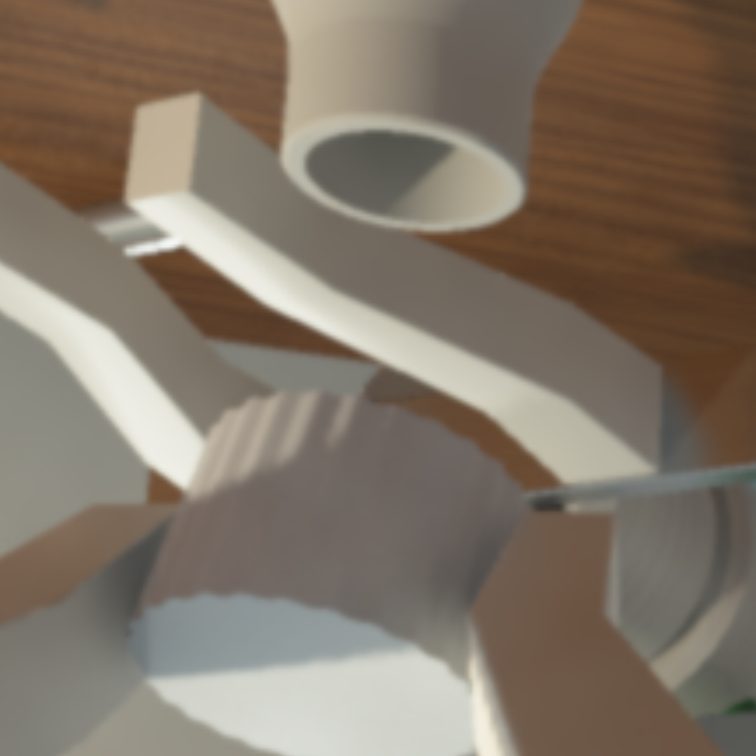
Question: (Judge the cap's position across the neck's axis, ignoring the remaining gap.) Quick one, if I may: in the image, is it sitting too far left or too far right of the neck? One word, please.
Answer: left
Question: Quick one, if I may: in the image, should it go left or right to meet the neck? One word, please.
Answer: right
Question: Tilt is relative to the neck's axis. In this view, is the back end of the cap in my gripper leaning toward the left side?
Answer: Yes
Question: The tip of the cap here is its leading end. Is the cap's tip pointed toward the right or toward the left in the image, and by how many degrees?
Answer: Toward the right, 11°
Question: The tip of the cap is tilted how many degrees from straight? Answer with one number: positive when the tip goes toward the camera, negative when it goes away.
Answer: -19°
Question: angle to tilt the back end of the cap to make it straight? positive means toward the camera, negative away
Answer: -19°
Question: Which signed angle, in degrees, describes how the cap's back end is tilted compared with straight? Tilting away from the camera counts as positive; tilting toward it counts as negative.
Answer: -19°
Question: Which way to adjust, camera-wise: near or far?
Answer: Far.
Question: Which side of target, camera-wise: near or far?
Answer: Near.
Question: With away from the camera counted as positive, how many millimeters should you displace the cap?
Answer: 4.8 mm
